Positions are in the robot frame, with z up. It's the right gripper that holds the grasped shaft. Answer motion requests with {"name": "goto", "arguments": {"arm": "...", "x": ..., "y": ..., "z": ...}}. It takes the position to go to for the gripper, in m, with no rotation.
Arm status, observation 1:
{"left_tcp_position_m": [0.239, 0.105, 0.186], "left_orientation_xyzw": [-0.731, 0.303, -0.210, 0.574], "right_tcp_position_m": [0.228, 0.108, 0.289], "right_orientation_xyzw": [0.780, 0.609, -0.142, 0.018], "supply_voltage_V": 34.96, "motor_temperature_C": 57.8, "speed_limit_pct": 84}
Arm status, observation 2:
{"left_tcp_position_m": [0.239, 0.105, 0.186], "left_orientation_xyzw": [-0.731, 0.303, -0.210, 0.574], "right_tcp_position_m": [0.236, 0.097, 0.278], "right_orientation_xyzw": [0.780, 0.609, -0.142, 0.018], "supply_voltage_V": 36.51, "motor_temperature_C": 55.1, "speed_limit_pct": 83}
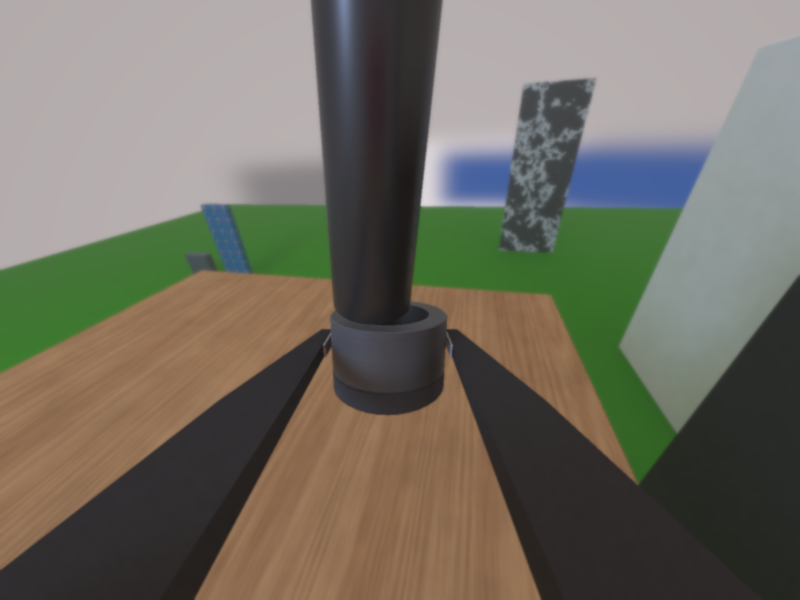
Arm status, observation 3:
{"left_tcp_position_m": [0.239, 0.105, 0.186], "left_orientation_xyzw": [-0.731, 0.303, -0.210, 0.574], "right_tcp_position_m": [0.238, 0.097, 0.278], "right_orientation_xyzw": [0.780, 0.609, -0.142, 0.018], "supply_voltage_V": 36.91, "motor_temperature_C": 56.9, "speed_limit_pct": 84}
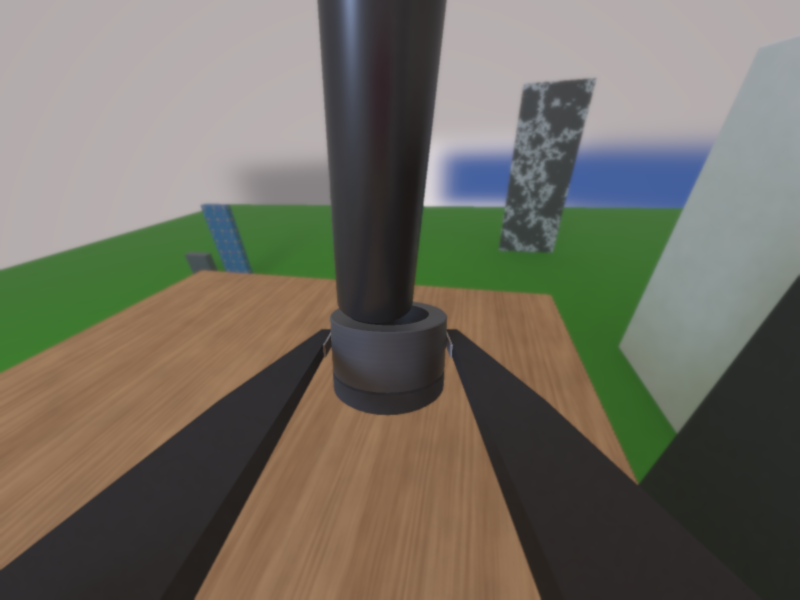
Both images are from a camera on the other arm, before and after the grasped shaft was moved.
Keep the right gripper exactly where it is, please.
{"name": "goto", "arguments": {"arm": "right", "x": 0.238, "y": 0.097, "z": 0.278}}
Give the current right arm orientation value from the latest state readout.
[0.780, 0.609, -0.142, 0.018]
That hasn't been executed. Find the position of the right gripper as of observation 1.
[0.228, 0.108, 0.289]
